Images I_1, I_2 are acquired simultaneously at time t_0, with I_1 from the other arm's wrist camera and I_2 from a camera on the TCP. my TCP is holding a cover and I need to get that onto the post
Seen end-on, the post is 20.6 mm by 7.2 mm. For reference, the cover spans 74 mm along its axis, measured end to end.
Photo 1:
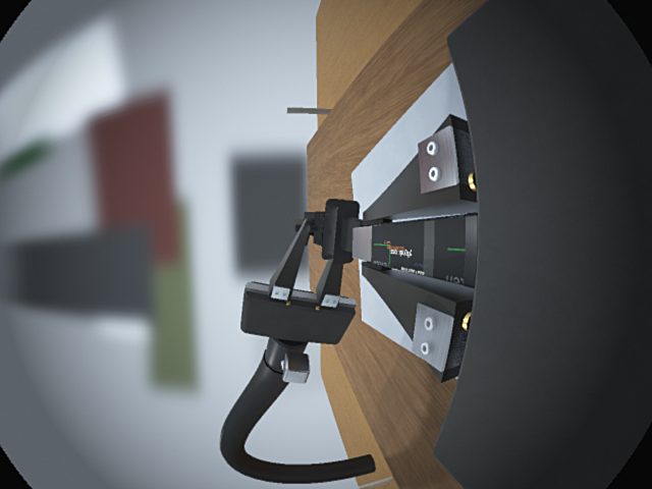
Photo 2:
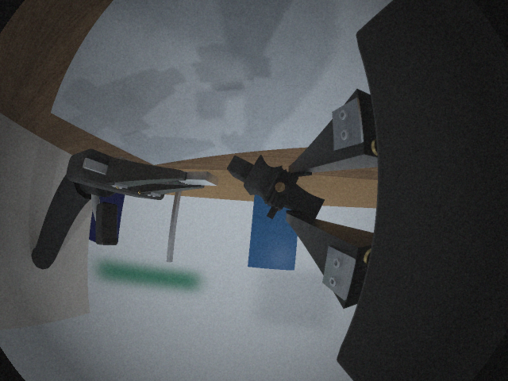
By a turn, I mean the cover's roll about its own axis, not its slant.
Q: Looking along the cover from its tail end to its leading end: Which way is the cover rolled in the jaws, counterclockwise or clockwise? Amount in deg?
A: Clockwise, 11°
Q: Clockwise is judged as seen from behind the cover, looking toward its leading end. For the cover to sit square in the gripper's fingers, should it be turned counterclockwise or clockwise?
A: Counterclockwise
